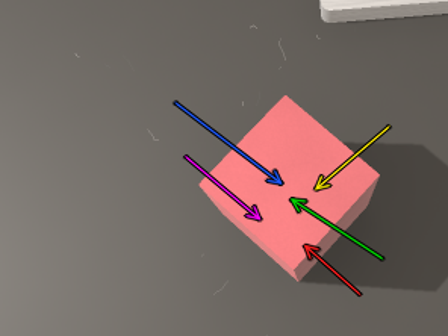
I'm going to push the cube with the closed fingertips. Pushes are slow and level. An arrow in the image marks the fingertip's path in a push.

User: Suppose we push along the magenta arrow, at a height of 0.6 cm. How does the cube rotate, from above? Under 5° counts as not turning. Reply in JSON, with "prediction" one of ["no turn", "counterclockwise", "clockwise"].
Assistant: {"prediction": "counterclockwise"}
